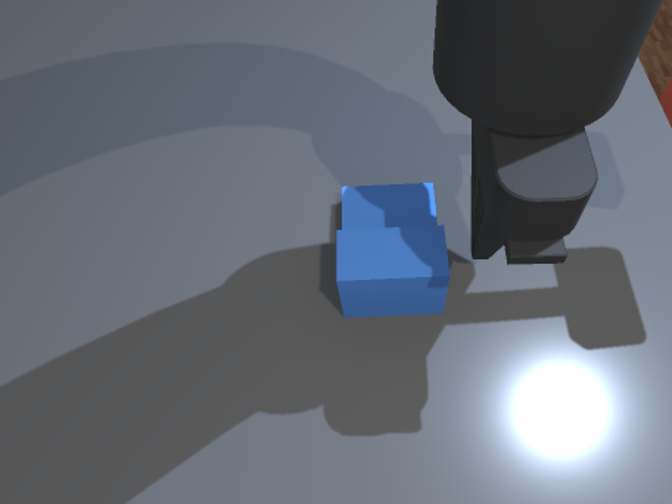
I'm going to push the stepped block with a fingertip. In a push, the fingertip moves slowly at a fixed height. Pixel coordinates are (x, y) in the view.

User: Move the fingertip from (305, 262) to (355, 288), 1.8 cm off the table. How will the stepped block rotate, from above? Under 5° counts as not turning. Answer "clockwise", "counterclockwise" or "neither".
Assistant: counterclockwise
